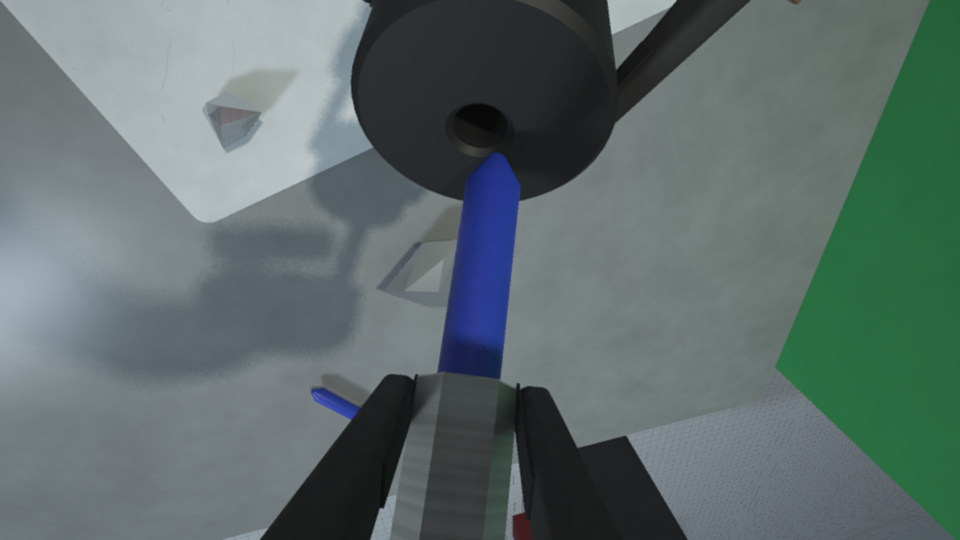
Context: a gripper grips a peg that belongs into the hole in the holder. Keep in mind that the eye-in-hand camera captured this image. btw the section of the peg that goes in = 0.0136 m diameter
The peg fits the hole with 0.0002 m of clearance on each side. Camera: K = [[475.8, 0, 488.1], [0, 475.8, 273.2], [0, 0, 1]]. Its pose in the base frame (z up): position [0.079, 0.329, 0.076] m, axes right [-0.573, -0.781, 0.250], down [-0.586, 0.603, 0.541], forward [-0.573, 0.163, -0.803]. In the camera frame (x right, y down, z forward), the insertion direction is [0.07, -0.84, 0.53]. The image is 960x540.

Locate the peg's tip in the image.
(496, 158)
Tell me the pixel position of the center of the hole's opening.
(479, 131)
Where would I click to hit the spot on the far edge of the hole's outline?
(478, 152)
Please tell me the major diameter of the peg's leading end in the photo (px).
18
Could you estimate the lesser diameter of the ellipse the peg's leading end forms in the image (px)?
11
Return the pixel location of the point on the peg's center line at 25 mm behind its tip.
(485, 248)
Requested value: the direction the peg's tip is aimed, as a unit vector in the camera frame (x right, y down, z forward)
[0.11, -0.93, 0.35]
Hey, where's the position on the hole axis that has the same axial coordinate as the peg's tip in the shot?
(478, 140)
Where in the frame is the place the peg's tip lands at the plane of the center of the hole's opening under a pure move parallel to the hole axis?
(497, 149)
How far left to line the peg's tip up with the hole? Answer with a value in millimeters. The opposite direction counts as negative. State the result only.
5
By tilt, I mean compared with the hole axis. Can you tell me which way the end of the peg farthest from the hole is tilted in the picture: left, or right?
Left
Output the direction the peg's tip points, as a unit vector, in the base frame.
[0.28, -0.59, -0.76]
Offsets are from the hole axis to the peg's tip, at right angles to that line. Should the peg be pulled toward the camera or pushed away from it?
pulled
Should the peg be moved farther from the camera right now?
No
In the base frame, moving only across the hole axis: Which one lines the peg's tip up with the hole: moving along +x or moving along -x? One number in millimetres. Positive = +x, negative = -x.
7
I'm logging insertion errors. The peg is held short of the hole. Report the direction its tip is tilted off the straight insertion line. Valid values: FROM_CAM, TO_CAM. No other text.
TO_CAM
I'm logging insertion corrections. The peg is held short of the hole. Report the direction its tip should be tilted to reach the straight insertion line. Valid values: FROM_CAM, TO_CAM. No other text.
FROM_CAM
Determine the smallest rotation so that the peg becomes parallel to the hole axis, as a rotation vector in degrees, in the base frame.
[9, 7, -2]
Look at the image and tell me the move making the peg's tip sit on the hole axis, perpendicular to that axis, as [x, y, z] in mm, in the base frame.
[7.1, 0.7, 0.8]
